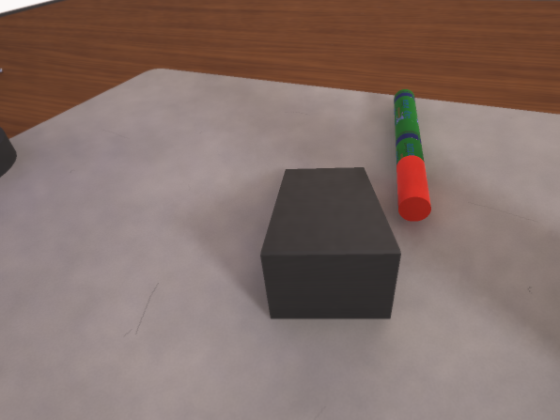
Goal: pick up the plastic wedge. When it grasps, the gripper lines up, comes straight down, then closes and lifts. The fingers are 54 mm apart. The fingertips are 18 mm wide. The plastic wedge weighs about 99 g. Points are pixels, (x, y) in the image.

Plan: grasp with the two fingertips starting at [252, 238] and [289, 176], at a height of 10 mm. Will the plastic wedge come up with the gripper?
No
